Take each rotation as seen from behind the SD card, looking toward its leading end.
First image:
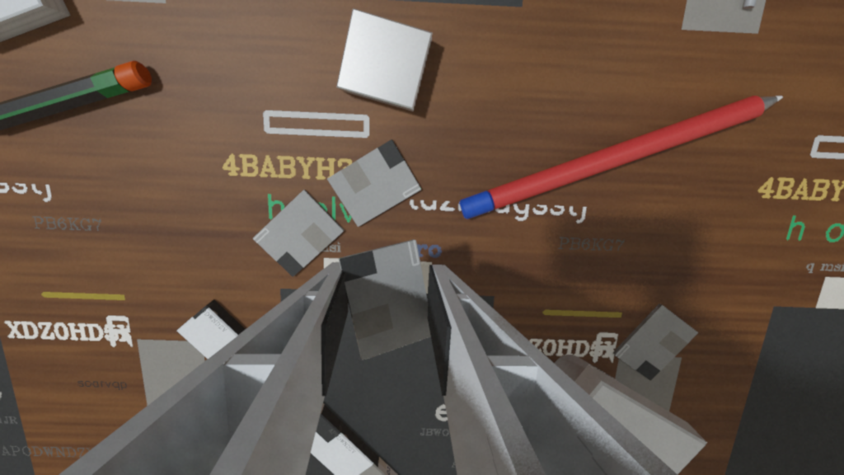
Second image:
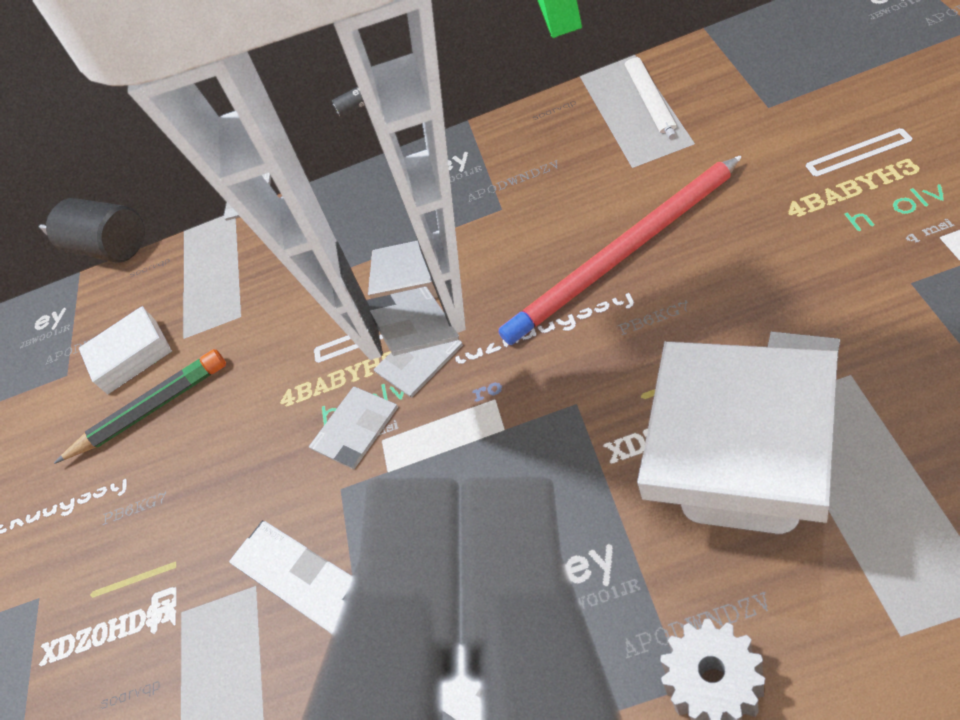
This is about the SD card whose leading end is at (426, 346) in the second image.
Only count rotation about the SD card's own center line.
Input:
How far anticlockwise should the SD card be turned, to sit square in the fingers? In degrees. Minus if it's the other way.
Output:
-17
